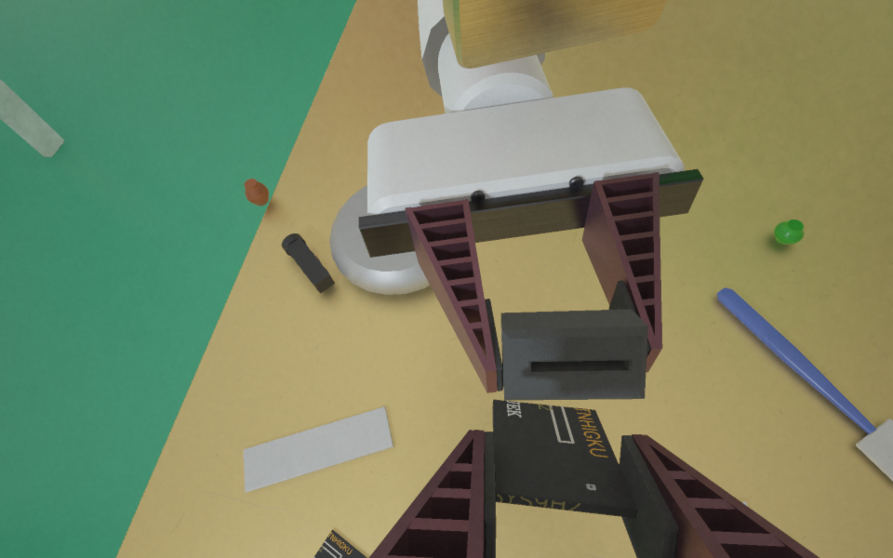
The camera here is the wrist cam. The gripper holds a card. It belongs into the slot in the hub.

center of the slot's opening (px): x=580, y=367
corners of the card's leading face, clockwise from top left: x=493, y=398, x=595, y=409, x=593, y=417, x=492, y=406
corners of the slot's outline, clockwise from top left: x=531, y=363, x=630, y=361, x=629, y=371, x=531, y=373
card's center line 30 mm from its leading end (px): x=563, y=497
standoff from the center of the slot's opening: 11.6 mm
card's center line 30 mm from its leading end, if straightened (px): x=562, y=495
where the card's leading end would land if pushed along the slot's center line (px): x=538, y=385
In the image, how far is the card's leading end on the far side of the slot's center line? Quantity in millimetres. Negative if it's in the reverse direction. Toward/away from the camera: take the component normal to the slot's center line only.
+1.7
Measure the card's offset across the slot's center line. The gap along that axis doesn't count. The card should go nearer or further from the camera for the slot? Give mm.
Nearer, 1.7 mm.
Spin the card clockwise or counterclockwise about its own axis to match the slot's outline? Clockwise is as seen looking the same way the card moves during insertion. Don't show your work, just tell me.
counterclockwise
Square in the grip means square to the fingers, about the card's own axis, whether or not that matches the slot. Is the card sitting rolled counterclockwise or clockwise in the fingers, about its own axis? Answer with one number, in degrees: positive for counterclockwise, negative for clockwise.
-5.1
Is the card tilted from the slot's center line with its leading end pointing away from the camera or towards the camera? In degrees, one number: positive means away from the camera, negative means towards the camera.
-0.9
